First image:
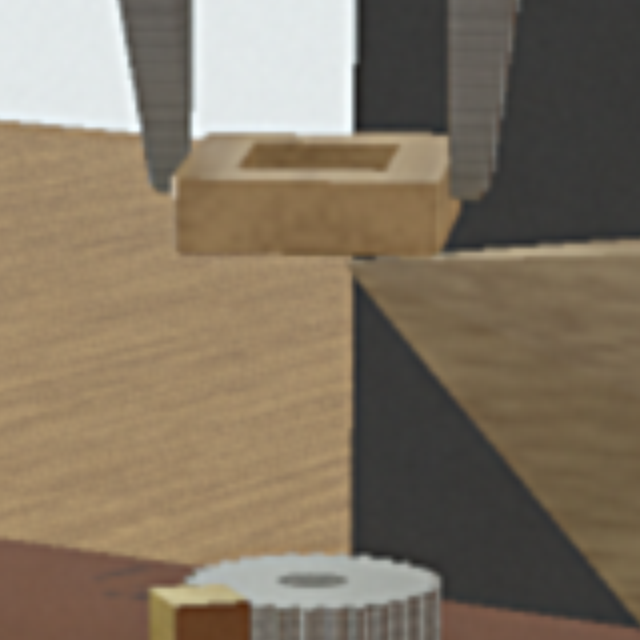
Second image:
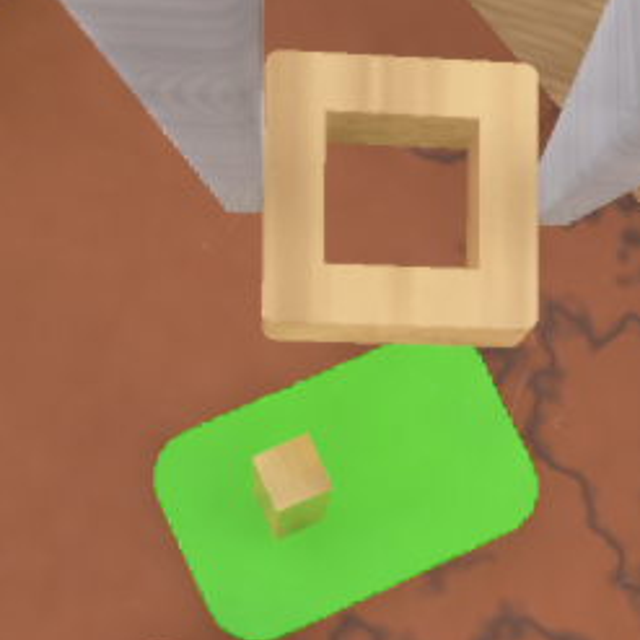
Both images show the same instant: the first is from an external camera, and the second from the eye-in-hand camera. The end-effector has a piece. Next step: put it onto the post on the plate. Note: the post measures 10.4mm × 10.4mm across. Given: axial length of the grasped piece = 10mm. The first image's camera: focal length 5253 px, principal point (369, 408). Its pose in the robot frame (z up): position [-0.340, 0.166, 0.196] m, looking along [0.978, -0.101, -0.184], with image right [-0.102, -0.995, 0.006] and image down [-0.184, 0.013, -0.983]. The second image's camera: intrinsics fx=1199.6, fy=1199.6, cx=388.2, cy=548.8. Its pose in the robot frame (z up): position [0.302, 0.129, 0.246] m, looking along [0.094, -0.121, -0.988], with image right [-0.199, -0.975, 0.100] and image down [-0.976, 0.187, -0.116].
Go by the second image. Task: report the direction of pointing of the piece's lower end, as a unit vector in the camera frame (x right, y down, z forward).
[-0.09, 0.07, 0.99]
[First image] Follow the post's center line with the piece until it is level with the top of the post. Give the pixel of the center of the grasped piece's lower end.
(318, 553)
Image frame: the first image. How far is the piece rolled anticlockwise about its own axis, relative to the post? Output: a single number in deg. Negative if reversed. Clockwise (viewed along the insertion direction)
-25.4
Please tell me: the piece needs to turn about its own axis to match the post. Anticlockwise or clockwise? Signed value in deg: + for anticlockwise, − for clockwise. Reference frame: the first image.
25.4
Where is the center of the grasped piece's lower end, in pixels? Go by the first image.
(319, 229)
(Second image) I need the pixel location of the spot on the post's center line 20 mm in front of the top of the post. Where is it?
(295, 449)
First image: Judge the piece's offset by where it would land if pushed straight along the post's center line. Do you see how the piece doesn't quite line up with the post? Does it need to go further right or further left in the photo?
It needs to go further left.
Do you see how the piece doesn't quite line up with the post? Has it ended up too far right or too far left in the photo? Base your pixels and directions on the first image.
It's ended up too far right.
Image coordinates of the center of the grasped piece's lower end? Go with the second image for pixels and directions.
(394, 217)
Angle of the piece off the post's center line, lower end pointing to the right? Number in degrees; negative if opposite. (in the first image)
0.6
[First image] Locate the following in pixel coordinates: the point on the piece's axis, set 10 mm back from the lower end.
(319, 157)
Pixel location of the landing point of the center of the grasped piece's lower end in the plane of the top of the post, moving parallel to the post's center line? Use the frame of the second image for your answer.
(367, 317)
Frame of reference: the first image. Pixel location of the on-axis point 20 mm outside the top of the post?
(199, 446)
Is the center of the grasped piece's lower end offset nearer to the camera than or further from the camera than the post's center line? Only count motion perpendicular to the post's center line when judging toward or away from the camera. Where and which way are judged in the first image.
Further
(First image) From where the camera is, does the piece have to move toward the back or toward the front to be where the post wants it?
front
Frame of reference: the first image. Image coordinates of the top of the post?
(199, 594)
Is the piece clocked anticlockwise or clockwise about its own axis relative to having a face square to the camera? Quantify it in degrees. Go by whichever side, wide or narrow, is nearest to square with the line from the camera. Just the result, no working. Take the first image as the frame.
Clockwise, 6.5°
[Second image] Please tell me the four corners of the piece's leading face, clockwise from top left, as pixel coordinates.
(266, 85), (521, 98), (521, 348), (262, 340)
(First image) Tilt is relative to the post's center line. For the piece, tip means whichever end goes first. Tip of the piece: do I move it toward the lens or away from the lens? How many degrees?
Toward the lens, 2.4°
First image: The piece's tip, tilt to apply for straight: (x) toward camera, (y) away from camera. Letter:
x
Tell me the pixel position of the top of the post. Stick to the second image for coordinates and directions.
(292, 472)
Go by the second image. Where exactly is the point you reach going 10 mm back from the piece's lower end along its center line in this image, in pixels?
(402, 190)
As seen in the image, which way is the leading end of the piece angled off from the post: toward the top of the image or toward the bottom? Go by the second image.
top
